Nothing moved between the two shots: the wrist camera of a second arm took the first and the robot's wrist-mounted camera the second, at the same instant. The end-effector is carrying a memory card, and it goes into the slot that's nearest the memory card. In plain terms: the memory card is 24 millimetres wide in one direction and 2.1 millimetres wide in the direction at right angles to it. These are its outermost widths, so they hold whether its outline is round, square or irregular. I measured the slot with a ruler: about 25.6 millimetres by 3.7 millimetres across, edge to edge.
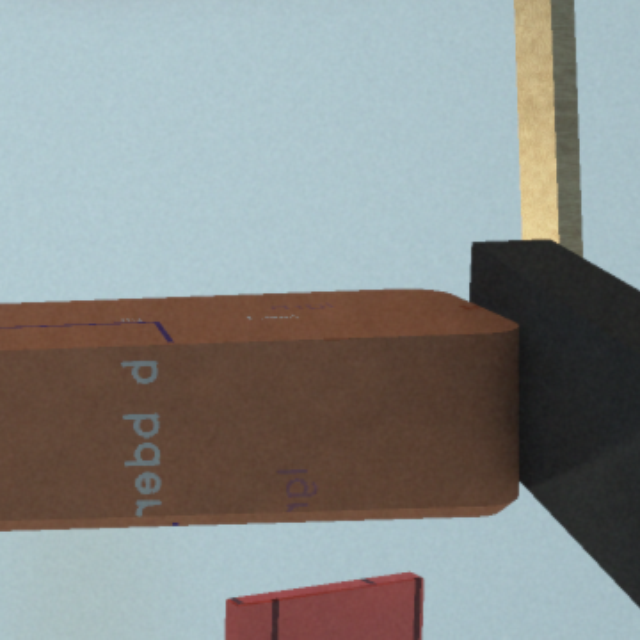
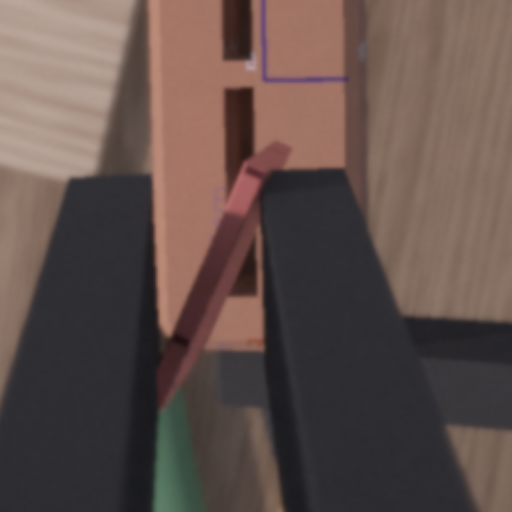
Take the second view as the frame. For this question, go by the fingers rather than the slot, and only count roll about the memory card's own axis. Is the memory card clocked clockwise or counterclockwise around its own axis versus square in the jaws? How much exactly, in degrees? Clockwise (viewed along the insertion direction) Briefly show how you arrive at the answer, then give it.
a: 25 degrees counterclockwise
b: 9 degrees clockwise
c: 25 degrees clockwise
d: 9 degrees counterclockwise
Across its leading end, its midline runs from (233, 237) to (250, 244)
Square in the fingers, that would run from (232, 241) to (251, 240)
So it's rolled about 25° clockwise
Final answer: c
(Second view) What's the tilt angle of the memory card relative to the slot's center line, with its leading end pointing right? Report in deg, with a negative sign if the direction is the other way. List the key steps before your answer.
Leading end at (241, 240)
30 mm back along its center line: (206, 284)
If it were straight, that would be at (192, 303)
The difference has a component of 13.2 px right
At about 10.77 px/mm, that's 13.2 / 10.77 = 1.2 mm
Its back end leans asin(1.2 / 30) = 2° that way, so its leading end points left
Final answer: -2
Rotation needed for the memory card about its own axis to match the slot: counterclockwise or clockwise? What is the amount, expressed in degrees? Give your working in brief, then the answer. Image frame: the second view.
Across its leading end, its midline runs from (233, 237) to (250, 244)
Matched to the slot, that would run from (232, 240) to (251, 241)
So it's rolled about 24° clockwise
Final answer: 24 degrees counterclockwise
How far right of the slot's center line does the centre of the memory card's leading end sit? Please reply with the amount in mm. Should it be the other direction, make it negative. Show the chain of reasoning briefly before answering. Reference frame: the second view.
Leading end at (241, 240), slot at (240, 193)
Gap along the axis ≈ 11.1 mm
Pushed straight in, it lands at (255, 223)
Its miss has a component of 15.3 px right
Scale that way ≈ 8.25 px/mm
Offset = 15.3 / 8.25 = 1.9 mm
Final answer: +1.9
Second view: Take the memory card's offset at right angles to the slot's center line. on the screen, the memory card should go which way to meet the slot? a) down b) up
b
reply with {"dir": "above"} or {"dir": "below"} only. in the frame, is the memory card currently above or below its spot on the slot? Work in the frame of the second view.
{"dir": "below"}
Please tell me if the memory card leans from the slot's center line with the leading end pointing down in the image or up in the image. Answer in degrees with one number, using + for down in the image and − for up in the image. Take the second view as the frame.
+3
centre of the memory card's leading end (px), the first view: (327, 587)
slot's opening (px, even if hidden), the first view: (286, 480)
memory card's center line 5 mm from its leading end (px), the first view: (326, 634)
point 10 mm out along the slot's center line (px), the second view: (227, 206)
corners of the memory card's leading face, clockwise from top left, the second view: (275, 139), (292, 147), (208, 340), (192, 332)
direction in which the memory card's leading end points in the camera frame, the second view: [0.20, -0.05, 0.98]
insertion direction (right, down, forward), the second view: [0.24, -0.11, 0.96]
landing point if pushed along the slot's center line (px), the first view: (326, 484)
